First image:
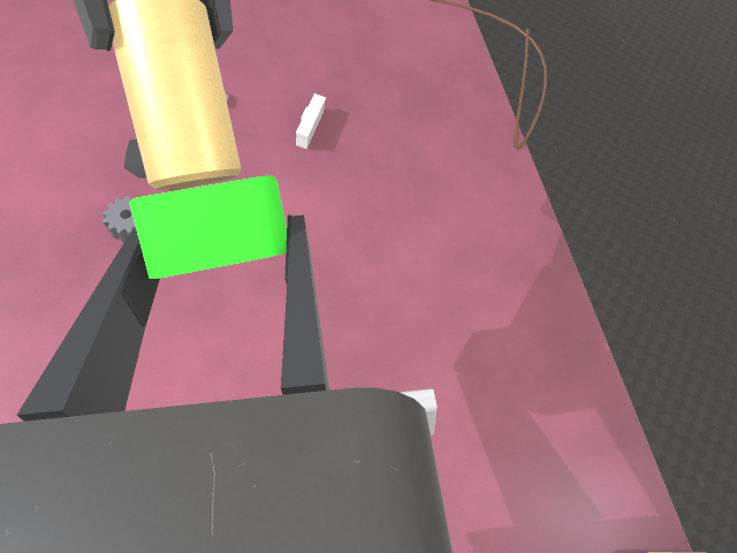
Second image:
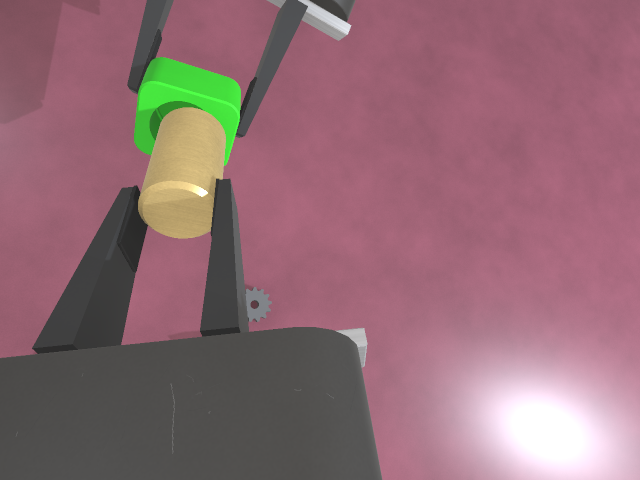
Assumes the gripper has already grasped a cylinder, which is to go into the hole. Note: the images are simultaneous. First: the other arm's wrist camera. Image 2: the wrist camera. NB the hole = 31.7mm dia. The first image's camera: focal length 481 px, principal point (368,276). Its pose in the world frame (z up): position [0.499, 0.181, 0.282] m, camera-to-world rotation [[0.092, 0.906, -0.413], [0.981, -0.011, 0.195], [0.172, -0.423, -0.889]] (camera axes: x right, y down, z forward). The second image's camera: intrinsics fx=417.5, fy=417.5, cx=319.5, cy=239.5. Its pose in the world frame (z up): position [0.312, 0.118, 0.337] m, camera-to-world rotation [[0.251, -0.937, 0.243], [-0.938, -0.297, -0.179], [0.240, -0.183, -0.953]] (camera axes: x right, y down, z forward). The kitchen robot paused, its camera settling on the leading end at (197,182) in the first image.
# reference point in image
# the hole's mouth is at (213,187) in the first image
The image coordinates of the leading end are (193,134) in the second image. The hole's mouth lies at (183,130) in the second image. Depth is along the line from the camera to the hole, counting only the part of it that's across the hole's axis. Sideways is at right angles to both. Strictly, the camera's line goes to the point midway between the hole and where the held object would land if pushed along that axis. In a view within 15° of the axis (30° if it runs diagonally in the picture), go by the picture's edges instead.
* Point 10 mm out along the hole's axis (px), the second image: (181,142)
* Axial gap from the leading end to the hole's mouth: 2.6 mm
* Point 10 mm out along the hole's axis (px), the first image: (207,159)
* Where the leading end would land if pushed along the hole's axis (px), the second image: (194,131)
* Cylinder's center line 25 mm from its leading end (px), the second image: (187,165)
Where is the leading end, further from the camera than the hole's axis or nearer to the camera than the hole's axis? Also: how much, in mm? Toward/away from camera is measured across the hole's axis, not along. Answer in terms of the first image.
0.3 mm nearer
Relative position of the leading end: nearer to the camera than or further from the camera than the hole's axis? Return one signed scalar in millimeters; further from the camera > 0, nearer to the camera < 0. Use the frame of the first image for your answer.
-0.3
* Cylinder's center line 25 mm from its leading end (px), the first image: (180,109)
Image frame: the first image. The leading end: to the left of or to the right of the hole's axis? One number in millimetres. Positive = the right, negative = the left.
-4.9
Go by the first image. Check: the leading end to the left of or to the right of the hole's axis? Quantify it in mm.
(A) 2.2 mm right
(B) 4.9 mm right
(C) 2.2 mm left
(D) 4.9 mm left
D
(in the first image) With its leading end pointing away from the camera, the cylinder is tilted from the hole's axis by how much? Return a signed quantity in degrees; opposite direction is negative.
0
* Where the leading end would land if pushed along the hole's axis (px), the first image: (199,190)
